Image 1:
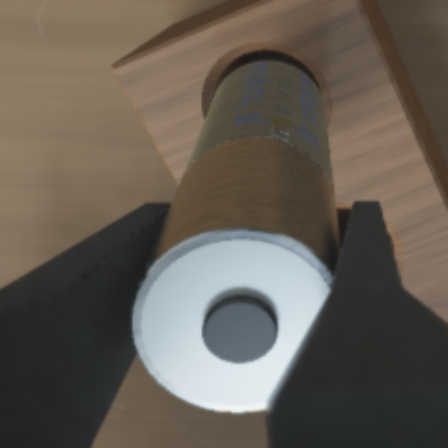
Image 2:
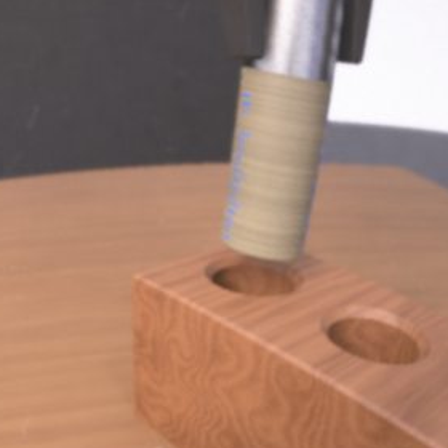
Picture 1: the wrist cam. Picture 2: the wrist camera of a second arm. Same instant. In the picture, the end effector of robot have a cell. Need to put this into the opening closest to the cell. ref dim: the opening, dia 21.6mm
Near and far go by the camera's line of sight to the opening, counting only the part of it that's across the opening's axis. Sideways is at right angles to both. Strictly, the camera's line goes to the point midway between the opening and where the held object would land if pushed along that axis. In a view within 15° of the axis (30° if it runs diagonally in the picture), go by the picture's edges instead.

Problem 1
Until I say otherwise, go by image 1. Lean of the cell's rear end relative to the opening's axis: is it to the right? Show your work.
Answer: Tip at (269, 114)
50 mm back along its center line: (253, 234)
If it were straight, that would be at (209, 235)
The difference has a component of 38.7 px to the right
At about 8.19 px/mm, that's 38.7 / 8.19 = 4.7 mm
Its rear end leans asin(4.7 / 50) = 5° that way, so its tip points to the left
Final answer: yes
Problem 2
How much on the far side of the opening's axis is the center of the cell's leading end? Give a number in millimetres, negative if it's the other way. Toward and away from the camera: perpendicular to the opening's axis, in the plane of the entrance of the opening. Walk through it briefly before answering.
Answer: Image 1: tip at (269, 114), opening at (267, 105)
Image 2: tip at (261, 245), opening at (254, 274)
Let g be the gap along the axis, d the offset away from image 1's camera, and s the offset to the right in image 1
s ≈ 1.2 mm
In image 1 it looks 1.3 mm out along the axis: 0.32 g + 0.95 d - 0.01 s = 1.3
In image 2 it looks 7.3 mm out along the axis: 0.92 g - 0.39 d - 0.01 s = 7.3
Solving: g = 7.5 mm, d = -1.1 mm
Final answer: -1.1
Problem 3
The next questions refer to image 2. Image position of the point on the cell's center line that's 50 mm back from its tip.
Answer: (292, 46)
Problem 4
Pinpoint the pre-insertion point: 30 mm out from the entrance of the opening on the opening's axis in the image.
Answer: (262, 158)
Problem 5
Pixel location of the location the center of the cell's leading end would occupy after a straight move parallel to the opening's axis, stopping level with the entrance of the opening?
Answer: (259, 273)
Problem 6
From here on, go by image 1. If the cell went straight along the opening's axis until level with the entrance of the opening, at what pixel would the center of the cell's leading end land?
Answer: (275, 103)
